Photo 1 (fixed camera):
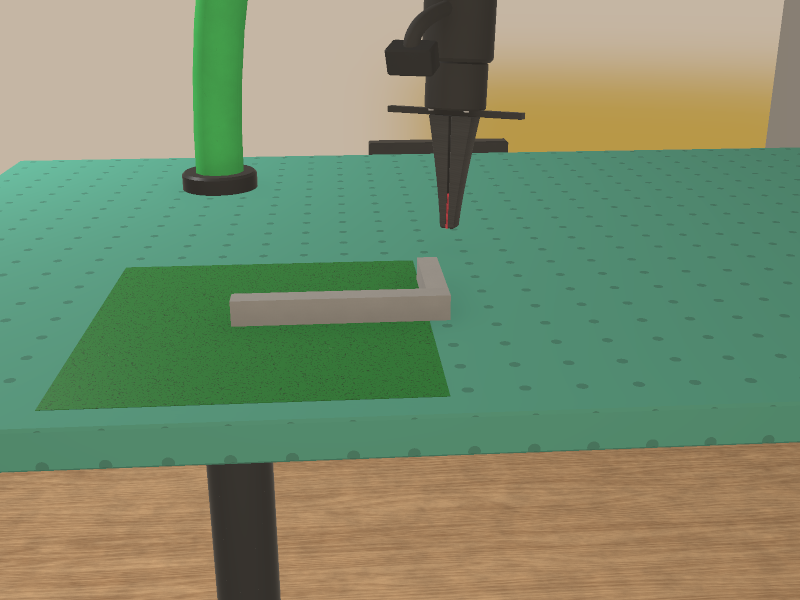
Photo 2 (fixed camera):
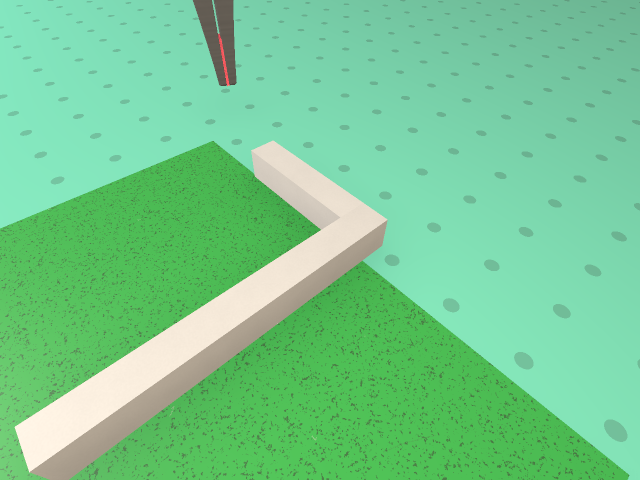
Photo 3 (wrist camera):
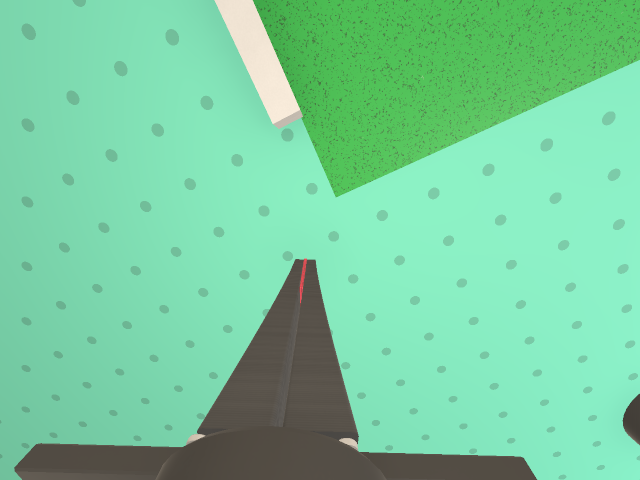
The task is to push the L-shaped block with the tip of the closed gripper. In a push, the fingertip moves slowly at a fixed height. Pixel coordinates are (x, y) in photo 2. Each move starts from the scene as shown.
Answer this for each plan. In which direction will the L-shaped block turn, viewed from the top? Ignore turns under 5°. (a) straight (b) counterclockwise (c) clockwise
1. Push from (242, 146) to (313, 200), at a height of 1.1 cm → c
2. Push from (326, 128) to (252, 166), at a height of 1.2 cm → b
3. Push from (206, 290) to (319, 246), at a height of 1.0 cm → a
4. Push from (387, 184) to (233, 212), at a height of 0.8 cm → b
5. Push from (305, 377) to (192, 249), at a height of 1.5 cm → c
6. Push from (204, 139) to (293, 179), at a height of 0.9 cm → c
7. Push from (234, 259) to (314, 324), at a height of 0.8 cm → b
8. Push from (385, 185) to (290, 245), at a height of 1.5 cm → a
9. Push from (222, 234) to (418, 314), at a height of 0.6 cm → c
